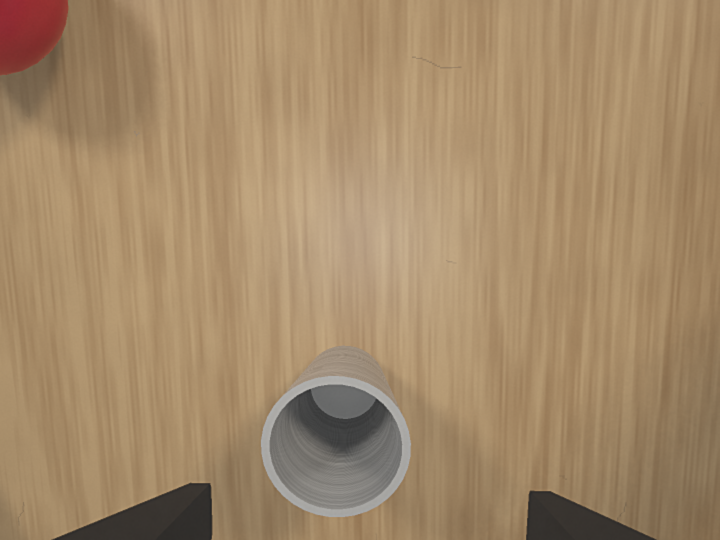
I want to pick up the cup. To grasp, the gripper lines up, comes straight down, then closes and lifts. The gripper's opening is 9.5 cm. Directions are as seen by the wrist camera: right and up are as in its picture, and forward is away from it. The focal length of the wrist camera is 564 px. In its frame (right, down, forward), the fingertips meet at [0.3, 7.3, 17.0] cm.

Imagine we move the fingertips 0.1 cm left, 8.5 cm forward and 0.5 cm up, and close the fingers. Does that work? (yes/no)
yes

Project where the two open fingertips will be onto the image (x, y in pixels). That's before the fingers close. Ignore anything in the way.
[258, 418] and [469, 422]

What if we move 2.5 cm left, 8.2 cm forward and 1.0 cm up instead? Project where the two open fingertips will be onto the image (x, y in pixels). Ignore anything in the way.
[204, 409] and [416, 413]

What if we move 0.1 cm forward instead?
[212, 507] and [526, 515]
